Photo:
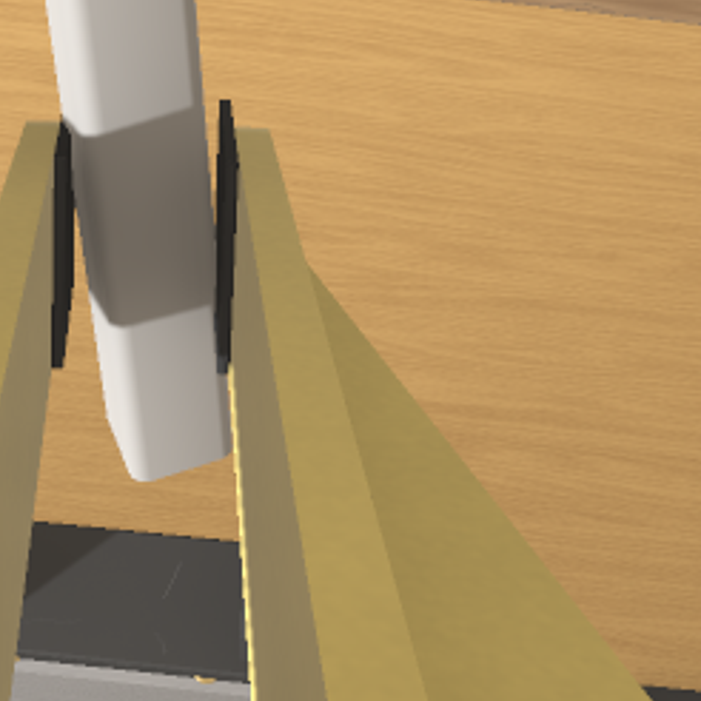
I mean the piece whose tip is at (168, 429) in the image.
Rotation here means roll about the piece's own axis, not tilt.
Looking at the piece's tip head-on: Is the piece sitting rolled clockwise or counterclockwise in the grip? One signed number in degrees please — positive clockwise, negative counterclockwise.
19
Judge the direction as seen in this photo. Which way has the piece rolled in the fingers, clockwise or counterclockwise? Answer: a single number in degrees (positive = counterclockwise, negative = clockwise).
19
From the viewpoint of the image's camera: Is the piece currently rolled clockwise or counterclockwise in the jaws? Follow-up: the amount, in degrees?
Counterclockwise, 19°
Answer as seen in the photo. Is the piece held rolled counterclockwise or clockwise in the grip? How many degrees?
Counterclockwise, 19°
